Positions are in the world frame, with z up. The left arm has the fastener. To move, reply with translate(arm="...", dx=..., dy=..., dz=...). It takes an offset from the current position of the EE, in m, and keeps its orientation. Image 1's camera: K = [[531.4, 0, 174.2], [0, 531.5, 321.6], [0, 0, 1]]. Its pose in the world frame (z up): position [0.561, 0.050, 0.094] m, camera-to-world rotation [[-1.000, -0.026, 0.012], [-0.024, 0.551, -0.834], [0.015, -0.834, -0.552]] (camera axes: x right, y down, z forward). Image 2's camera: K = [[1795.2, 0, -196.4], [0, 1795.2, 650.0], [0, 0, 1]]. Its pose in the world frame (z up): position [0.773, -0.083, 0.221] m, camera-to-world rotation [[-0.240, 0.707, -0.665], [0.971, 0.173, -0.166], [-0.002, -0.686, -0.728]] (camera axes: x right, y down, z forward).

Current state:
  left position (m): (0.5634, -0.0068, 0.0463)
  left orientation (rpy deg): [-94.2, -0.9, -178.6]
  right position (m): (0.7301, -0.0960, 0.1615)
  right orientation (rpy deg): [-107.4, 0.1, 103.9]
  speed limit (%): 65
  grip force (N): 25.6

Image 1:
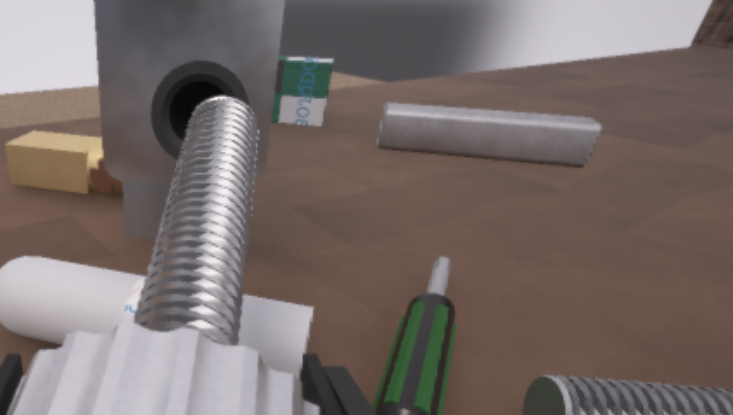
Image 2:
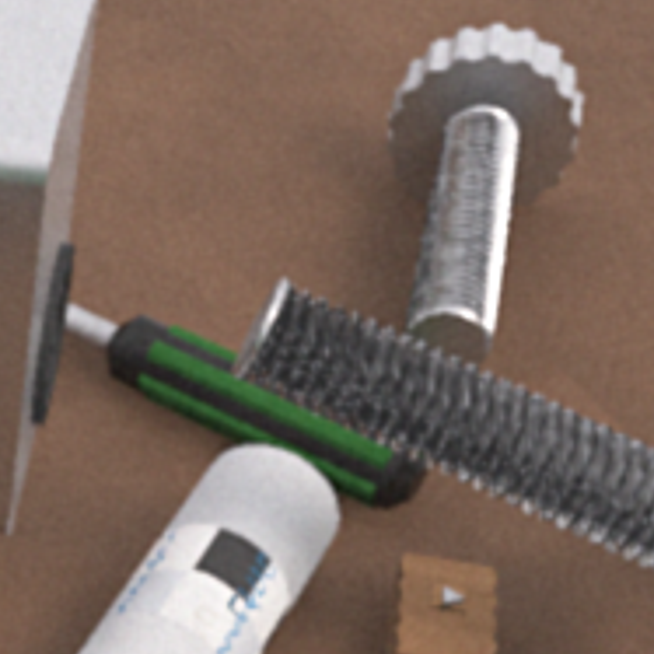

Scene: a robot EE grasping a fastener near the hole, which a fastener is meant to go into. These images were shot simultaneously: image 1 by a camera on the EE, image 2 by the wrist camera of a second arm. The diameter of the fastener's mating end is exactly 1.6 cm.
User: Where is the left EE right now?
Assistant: (0.5634, -0.0068, 0.0463)

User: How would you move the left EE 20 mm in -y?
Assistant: translate(arm="left", dx=0.0000, dy=-0.0200, dz=0.0000)

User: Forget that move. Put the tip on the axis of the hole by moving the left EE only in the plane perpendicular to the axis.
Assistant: translate(arm="left", dx=0.0045, dy=0.0000, dz=-0.0033)
